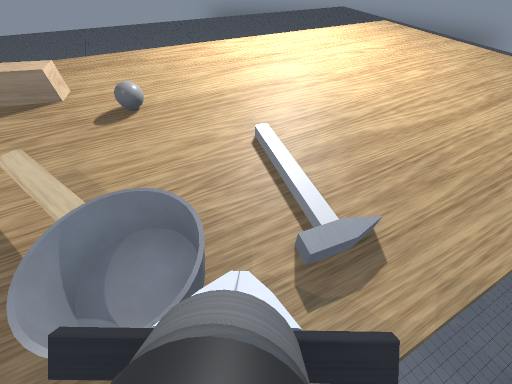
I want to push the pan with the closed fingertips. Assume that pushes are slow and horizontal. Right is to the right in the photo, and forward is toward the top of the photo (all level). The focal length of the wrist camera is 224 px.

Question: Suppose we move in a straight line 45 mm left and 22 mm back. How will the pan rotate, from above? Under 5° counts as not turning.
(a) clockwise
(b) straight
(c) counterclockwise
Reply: a

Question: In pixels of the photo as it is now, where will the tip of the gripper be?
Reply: (172, 305)

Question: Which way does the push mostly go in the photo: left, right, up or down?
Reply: left

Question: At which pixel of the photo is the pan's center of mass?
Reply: (125, 262)
